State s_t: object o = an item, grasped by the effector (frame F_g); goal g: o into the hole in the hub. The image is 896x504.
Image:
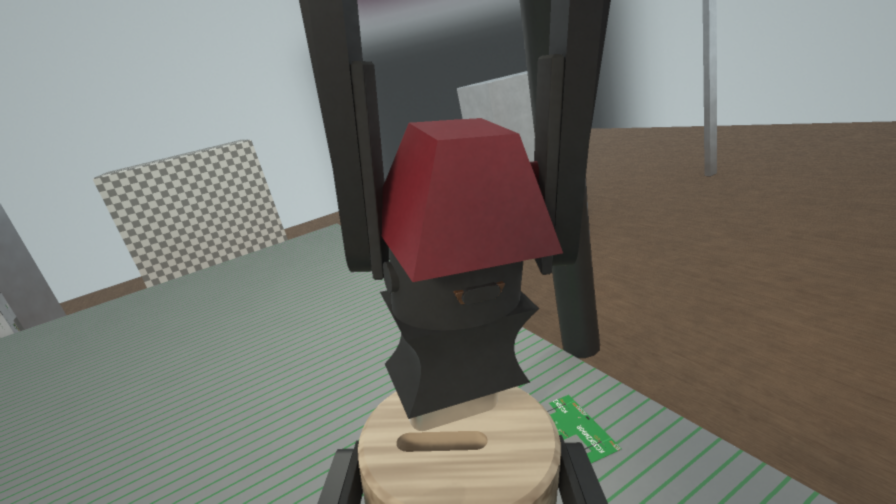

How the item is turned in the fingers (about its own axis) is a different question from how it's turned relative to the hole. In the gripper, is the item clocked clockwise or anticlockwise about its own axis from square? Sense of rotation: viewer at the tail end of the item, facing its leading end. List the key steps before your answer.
Across its leading end, its midline runs from (413, 425) to (493, 401)
Square in the fingers, that would run from (411, 412) to (498, 413)
So it's rolled about 22° anticlockwise
=> Anticlockwise
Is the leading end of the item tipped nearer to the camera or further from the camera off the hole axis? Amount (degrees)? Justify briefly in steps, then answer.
Leading end at (454, 413)
50 mm back along its center line: (460, 167)
If it were straight, that would be at (446, 160)
The difference has a component of 5.5 px nearer to the camera
At about 1.29 px/mm, that's 5.5 / 1.29 = 4.3 mm
Its tail end leans asin(4.3 / 50) = 5° that way, so its leading end points further from the camera
=> 5° further
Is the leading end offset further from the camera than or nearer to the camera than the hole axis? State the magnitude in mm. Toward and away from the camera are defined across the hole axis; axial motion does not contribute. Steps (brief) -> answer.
Leading end at (454, 413), hole at (441, 441)
Gap along the axis ≈ 12.0 mm
Pushed straight in, it lands at (456, 458)
Its miss has a component of 18.1 px nearer to the camera
Scale that way ≈ 3.59 px/mm
Offset = 18.1 / 3.59 = 5.0 mm
=> 5.0 mm nearer
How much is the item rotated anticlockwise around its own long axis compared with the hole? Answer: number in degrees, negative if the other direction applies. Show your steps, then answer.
Across its leading end, its midline runs from (413, 425) to (493, 401)
Matched to the hole, that would run from (411, 412) to (498, 413)
So it's rolled about 22° anticlockwise
=> +22
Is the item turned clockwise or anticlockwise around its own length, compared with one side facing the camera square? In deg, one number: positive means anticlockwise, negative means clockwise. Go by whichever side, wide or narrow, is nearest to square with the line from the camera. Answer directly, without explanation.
+24
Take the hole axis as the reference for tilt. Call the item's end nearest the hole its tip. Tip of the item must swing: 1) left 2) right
2
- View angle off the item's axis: 44°
